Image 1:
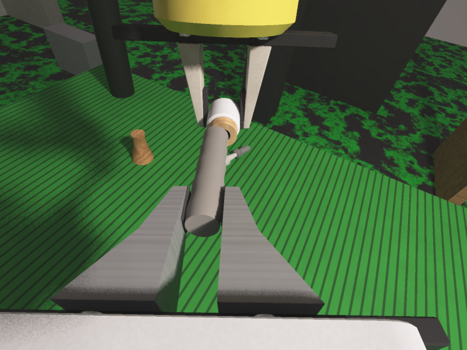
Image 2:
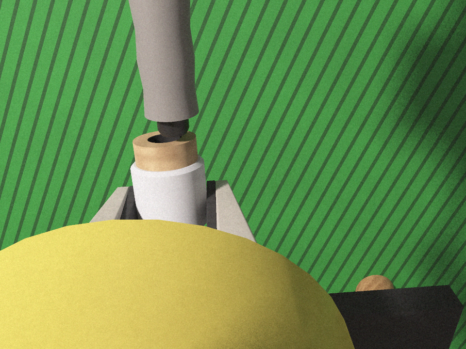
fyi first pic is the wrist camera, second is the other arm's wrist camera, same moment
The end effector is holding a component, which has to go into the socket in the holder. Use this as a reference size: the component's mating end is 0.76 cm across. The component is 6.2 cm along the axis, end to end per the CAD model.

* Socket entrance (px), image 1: (222, 135)
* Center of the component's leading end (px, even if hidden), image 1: (216, 132)
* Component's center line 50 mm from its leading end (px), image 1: (206, 200)
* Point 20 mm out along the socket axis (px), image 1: (220, 160)
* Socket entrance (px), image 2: (164, 138)
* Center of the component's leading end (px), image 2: (174, 132)
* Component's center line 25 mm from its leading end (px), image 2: (162, 23)
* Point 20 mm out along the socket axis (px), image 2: (154, 55)
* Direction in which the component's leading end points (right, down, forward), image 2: [0.04, 0.89, 0.45]
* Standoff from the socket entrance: 2.2 mm
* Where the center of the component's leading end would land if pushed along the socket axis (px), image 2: (175, 141)
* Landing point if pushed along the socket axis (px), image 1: (216, 129)
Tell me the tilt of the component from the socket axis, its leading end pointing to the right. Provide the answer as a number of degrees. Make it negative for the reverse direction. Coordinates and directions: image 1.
+1
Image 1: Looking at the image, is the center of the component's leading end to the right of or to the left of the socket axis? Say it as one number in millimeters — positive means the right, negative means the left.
-3.2
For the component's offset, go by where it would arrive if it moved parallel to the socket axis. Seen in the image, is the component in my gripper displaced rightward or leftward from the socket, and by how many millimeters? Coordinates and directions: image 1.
Leftward, 3.2 mm
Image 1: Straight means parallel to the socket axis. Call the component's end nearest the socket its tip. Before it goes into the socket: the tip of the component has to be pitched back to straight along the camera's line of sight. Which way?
Toward the lens
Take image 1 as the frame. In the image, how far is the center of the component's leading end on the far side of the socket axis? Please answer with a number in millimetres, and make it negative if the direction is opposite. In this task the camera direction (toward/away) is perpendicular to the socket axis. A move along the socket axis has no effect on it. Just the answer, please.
-3.5
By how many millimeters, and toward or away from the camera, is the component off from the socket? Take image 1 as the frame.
3.5 mm toward the camera.
